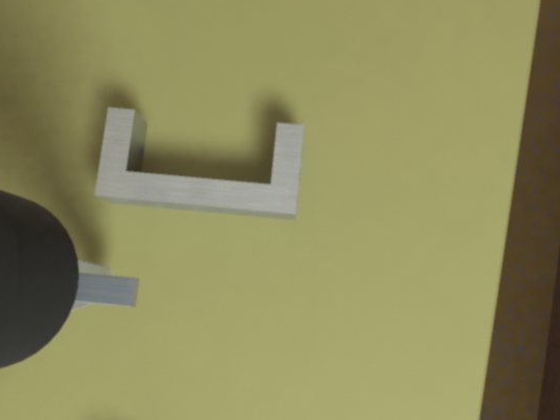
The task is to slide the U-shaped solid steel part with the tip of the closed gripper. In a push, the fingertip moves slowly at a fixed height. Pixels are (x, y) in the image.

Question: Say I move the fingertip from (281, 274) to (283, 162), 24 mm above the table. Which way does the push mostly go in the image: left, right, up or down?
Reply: up

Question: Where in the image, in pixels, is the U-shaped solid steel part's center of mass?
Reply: (202, 178)

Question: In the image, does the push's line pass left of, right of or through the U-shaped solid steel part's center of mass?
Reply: Right of it

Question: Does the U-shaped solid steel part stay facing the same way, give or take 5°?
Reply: No.
